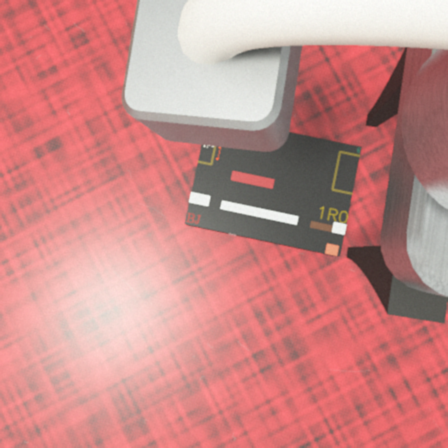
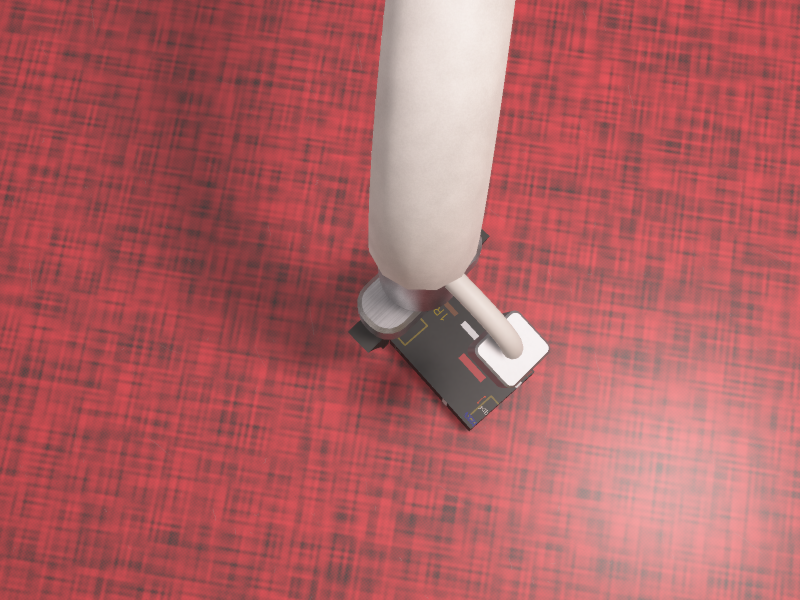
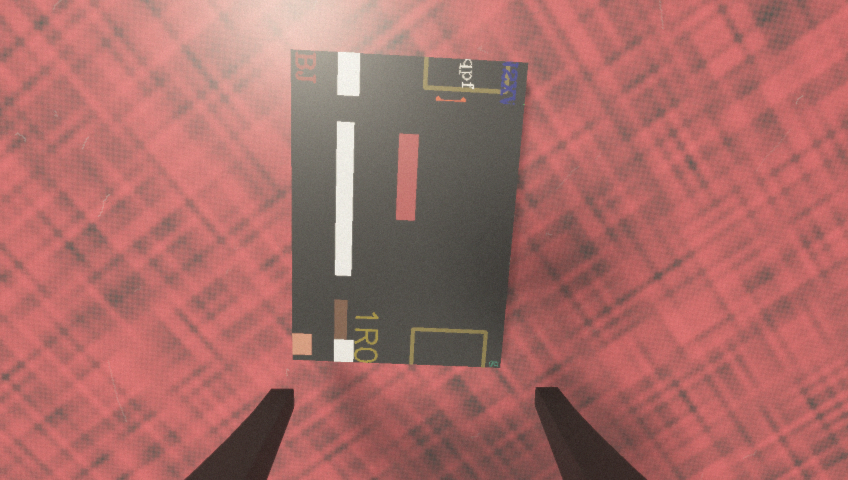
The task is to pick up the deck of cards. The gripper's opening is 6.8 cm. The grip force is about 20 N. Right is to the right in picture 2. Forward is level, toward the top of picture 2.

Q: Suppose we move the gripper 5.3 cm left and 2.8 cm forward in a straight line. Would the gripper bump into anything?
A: No
